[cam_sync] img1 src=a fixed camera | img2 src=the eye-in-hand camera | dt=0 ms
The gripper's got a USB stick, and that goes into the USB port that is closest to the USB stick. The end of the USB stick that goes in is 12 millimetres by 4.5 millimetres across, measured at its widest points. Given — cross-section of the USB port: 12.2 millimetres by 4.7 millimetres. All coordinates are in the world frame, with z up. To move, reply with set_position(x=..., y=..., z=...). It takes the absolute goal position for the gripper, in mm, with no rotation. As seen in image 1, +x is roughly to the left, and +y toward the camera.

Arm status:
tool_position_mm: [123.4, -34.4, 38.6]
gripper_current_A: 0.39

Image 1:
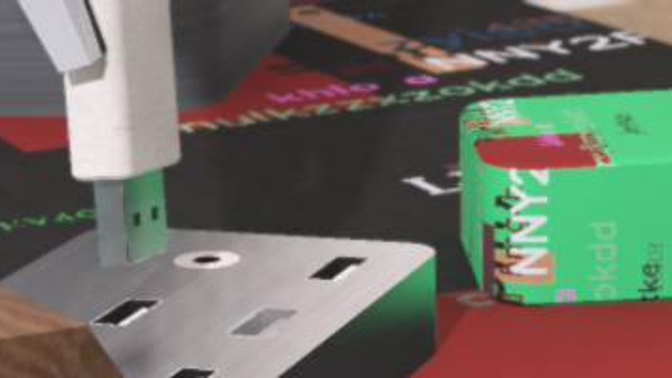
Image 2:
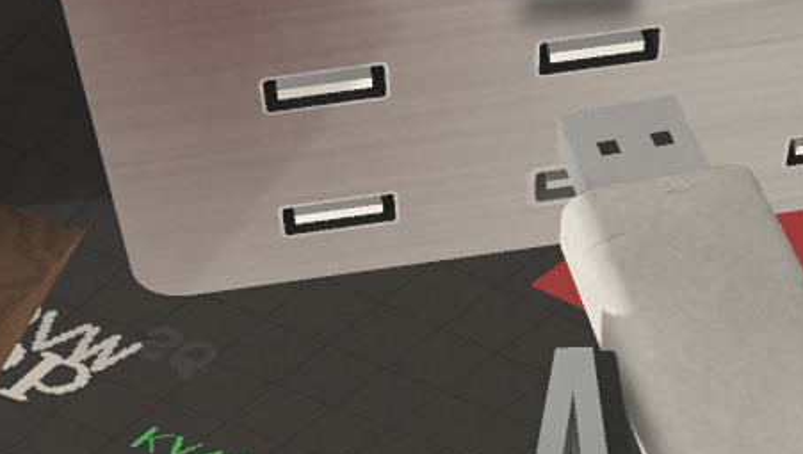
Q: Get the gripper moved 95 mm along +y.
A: set_position(x=123.4, y=60.6, z=38.6)
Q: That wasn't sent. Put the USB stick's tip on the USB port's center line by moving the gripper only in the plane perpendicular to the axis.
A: set_position(x=124.8, y=-35.3, z=38.6)
